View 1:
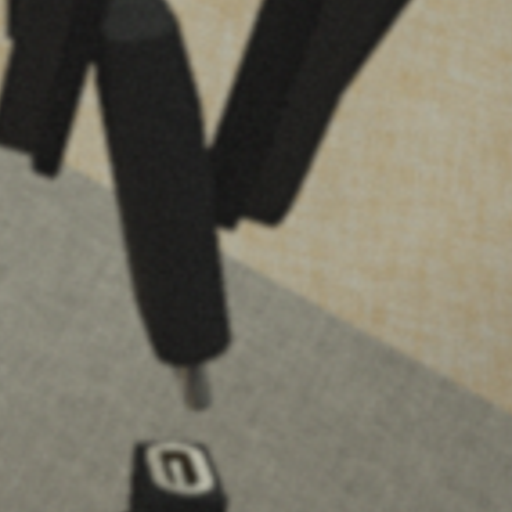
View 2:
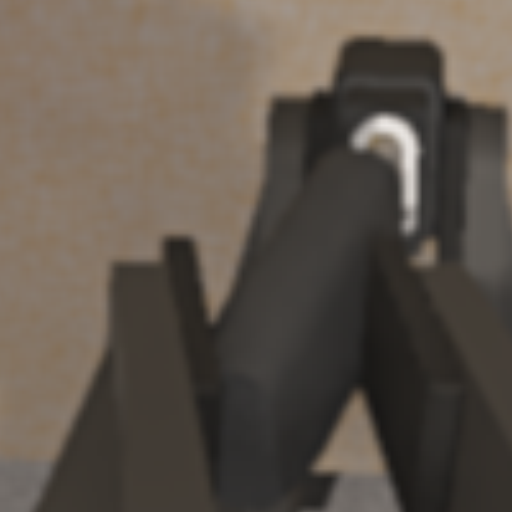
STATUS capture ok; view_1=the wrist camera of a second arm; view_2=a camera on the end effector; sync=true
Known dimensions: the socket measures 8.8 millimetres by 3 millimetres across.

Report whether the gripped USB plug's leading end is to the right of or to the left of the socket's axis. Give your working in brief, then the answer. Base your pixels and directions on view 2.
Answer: Leading end at (392, 181), socket at (382, 182)
Gap along the axis ≈ 7.1 mm
Pushed straight in, it lands at (393, 158)
Its miss has a component of 10.6 px to the right
Scale that way ≈ 12.04 px/mm
Offset = 10.6 / 12.04 = 0.9 mm
Answer: right

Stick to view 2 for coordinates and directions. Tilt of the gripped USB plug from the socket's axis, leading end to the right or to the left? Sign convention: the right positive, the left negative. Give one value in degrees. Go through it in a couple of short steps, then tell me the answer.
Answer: Leading end at (392, 181)
30 mm back along its center line: (260, 402)
If it were straight, that would be at (383, 306)
The difference has a component of 122.8 px to the left
At about 15.55 px/mm, that's 122.8 / 15.55 = 7.9 mm
Its tail end leans asin(7.9 / 30) = 15° that way, so its leading end points to the right
Answer: 15

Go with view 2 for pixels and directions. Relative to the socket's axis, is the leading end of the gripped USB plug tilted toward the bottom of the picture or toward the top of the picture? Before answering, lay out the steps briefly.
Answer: Leading end at (392, 181)
30 mm back along its center line: (260, 402)
If it were straight, that would be at (383, 306)
The difference has a component of 113.3 px toward the bottom of the picture
At about 14.59 px/mm, that's 113.3 / 14.59 = 7.8 mm
Its tail end leans asin(7.8 / 30) = 15° that way, so its leading end points toward the top of the picture
Answer: up

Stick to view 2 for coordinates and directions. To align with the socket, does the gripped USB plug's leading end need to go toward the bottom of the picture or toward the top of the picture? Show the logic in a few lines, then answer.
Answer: Leading end at (392, 181), socket at (382, 182)
Gap along the axis ≈ 7.1 mm
Pushed straight in, it lands at (393, 158)
Its miss has a component of 24.4 px toward the top of the picture
Scale that way ≈ 11.58 px/mm
Offset = 24.4 / 11.58 = 2.1 mm
Answer: down

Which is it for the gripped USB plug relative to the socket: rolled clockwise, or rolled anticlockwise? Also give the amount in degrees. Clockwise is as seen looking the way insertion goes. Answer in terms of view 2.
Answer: anticlockwise, 4 degrees

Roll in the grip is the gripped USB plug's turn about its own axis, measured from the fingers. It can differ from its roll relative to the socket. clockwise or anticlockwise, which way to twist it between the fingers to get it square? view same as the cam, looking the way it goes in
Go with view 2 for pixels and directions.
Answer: clockwise

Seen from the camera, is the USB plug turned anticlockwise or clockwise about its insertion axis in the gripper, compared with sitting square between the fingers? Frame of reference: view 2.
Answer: Anticlockwise
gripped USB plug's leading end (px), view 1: (192, 386)
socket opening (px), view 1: (179, 467)
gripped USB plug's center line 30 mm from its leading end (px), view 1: (142, 68)
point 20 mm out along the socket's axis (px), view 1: (201, 251)
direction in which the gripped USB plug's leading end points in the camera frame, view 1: [0.16, 0.74, 0.66]
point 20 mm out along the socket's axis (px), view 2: (376, 255)
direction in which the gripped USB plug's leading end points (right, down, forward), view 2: [0.37, -0.47, 0.80]
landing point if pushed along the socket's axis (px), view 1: (184, 458)
